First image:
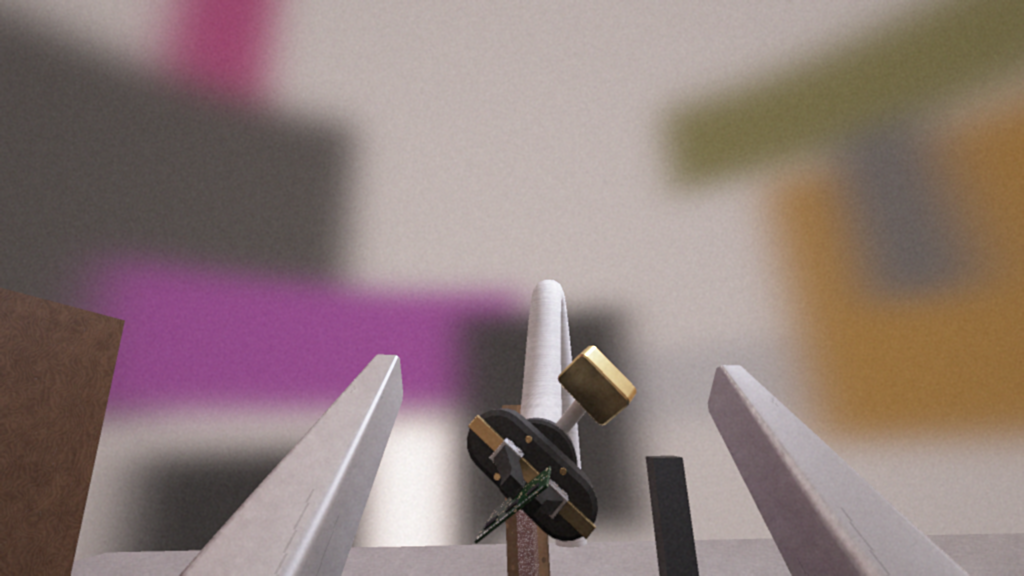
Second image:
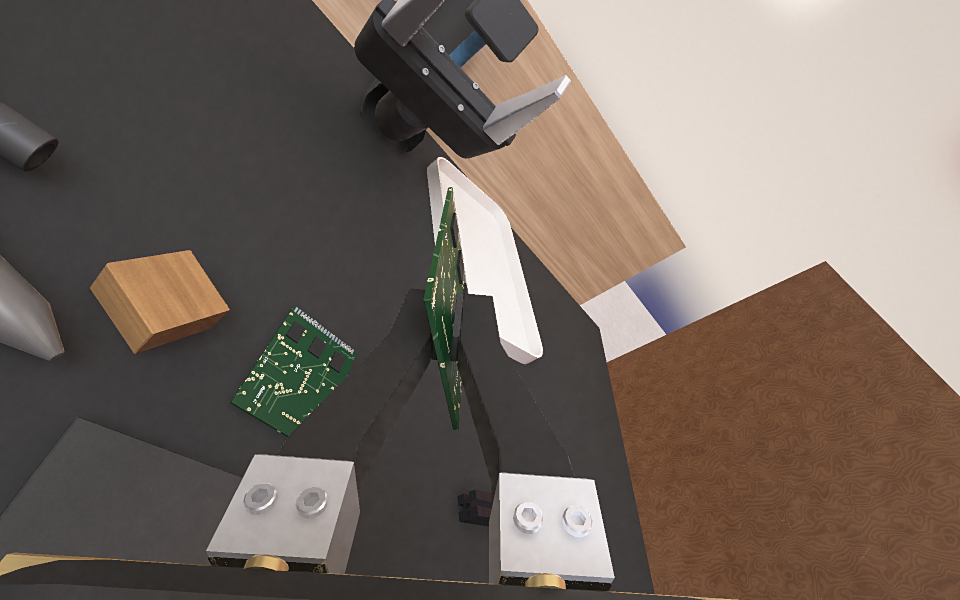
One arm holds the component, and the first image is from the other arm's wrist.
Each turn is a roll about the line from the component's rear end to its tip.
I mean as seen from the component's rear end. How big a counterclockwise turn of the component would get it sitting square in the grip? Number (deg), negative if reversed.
-12
